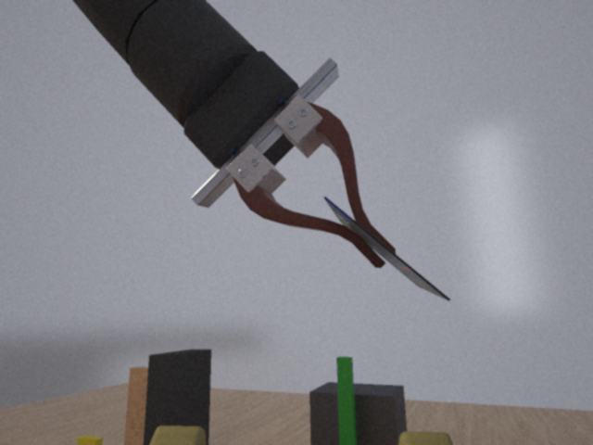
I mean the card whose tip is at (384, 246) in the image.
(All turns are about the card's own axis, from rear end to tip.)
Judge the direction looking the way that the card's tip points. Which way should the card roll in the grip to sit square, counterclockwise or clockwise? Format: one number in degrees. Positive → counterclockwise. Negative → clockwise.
6

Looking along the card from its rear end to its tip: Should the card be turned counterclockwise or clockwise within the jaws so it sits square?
Counterclockwise
